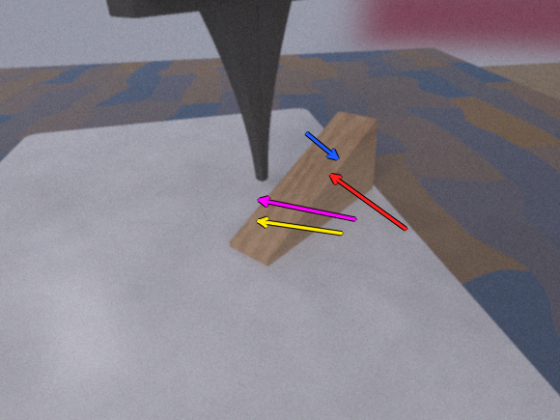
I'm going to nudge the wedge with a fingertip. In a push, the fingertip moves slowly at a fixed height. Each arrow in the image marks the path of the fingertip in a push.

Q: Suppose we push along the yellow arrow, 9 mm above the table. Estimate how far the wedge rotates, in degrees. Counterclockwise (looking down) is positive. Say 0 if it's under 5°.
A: -21
